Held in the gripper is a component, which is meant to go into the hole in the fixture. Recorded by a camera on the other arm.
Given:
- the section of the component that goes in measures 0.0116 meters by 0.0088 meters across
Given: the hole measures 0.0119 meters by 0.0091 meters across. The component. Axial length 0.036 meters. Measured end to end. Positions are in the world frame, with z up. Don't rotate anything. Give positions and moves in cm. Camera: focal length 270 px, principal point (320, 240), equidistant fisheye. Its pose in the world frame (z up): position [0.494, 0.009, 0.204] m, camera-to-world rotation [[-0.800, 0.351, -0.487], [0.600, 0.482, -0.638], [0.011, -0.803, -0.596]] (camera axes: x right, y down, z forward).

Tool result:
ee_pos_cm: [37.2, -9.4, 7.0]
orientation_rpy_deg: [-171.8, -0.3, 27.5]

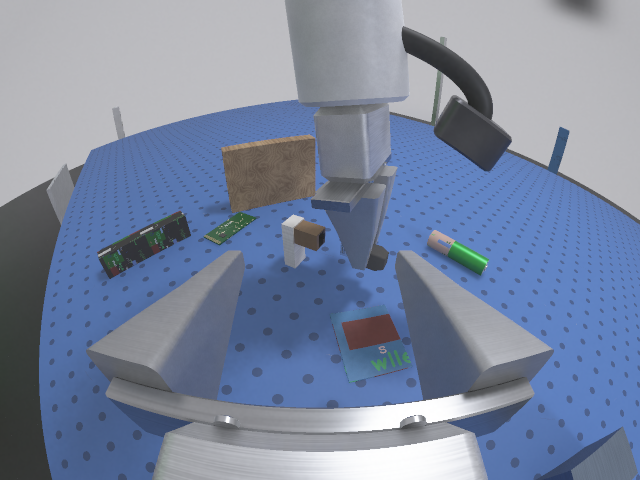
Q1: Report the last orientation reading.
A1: [-171.8, -0.3, 27.5]
